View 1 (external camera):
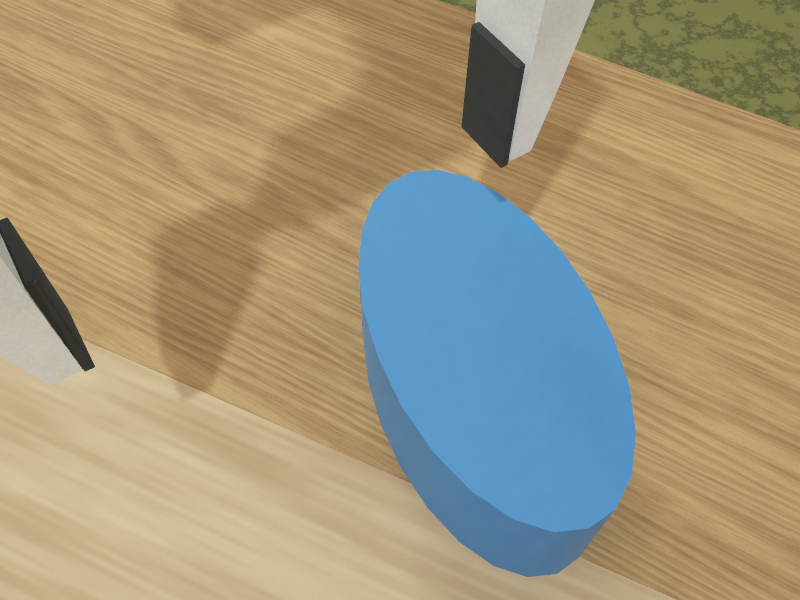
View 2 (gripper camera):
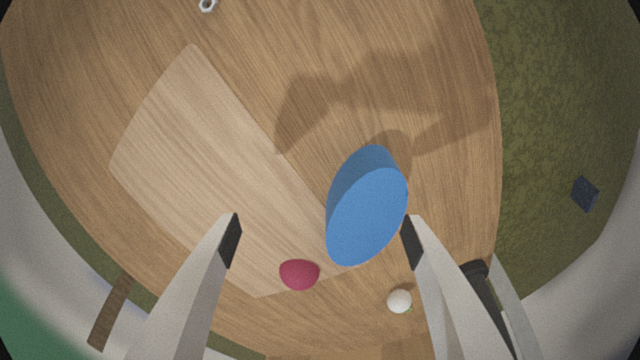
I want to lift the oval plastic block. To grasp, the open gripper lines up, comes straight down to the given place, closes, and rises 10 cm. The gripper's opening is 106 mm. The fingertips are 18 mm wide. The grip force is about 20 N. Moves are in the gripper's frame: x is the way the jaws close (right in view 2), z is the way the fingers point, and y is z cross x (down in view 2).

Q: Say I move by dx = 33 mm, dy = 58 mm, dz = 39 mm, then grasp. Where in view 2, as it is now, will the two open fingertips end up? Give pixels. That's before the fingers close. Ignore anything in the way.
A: [299, 240] and [408, 238]

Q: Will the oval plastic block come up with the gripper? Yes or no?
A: Yes

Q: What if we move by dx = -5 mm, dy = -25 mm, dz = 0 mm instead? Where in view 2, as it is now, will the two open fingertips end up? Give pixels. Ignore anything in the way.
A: [224, 191] and [403, 193]

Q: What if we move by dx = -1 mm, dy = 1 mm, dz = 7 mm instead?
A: [242, 216] and [397, 218]
